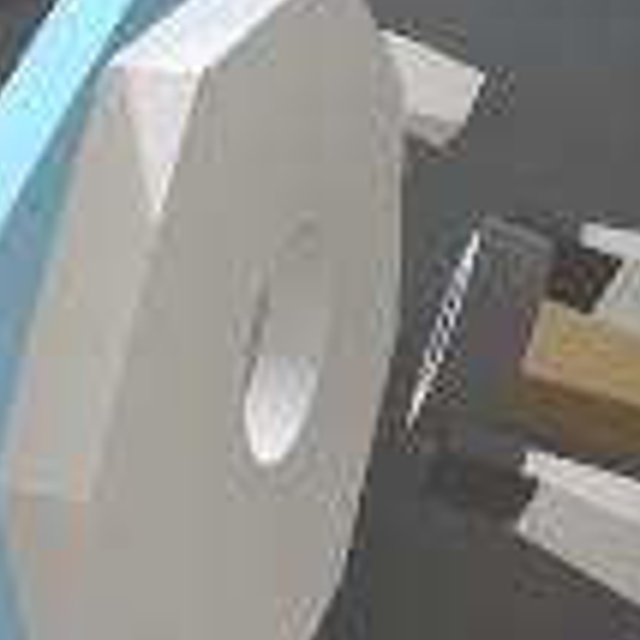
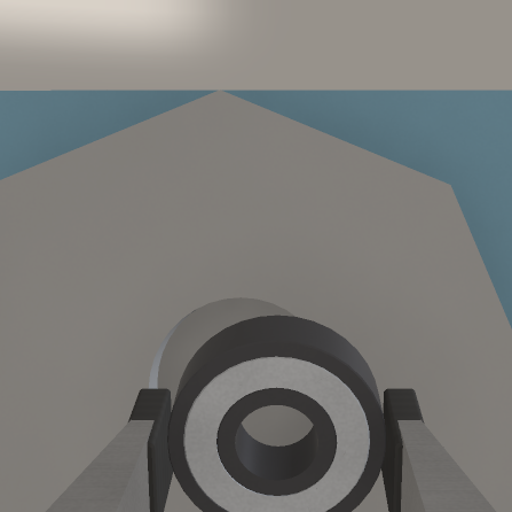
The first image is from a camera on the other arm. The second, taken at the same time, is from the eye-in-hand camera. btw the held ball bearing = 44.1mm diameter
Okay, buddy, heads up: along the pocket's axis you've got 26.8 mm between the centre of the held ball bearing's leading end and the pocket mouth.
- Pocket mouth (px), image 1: [290, 344]
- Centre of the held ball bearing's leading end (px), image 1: [443, 327]
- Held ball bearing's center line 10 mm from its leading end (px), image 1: [493, 345]
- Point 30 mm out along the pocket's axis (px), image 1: [445, 373]
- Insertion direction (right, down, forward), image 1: [-0.97, -0.19, 0.17]
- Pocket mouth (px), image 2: [240, 390]
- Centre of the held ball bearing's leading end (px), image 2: [277, 411]
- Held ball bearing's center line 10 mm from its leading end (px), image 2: [277, 434]
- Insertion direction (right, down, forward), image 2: [0.01, 0.06, 1.00]
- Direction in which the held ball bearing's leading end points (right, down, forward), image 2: [0.00, -0.25, 0.97]
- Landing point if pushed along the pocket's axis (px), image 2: [281, 392]
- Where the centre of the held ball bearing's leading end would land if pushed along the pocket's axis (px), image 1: [307, 303]
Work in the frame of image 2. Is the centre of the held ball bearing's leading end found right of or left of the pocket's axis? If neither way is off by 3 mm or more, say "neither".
Right
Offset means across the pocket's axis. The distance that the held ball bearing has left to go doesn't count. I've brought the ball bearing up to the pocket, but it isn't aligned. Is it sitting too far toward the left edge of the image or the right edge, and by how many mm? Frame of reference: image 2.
The right edge, 10 mm
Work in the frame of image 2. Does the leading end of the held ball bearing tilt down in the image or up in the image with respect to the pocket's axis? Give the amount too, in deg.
18° up
